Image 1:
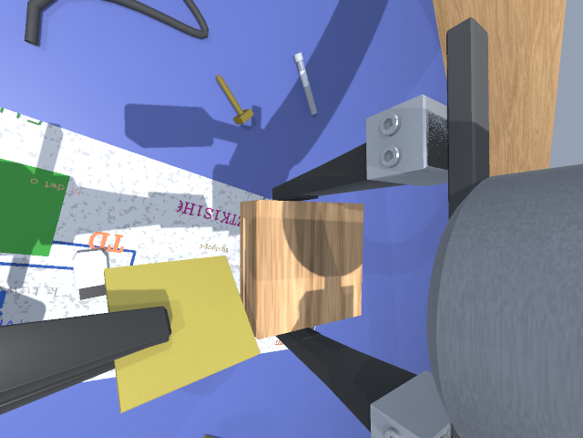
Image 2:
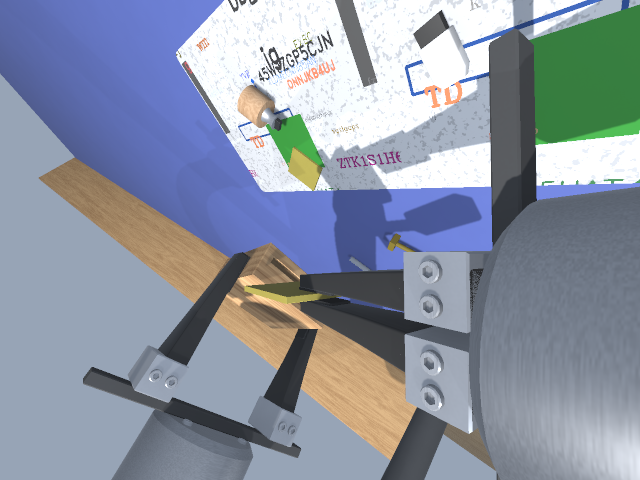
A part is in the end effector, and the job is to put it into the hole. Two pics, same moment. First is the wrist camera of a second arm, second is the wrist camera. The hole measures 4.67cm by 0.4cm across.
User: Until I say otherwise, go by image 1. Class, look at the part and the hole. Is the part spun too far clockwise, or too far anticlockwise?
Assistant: anticlockwise
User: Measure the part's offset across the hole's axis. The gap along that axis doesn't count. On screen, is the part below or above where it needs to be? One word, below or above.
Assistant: below
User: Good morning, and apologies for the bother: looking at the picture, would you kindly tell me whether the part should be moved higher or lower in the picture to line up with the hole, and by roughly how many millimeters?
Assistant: Higher, by 15.4 mm
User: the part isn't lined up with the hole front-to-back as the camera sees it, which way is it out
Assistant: forward, toward the camera
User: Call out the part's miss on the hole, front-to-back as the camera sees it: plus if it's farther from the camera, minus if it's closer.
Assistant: -8.1 mm
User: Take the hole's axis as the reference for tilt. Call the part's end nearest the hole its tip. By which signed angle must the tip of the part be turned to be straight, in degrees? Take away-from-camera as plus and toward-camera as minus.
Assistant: -13°
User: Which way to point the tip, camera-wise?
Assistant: Toward the camera.
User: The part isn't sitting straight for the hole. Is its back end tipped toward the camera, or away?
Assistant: Toward
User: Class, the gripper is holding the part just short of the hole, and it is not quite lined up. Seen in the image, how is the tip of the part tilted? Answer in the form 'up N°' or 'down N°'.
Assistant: up 4°
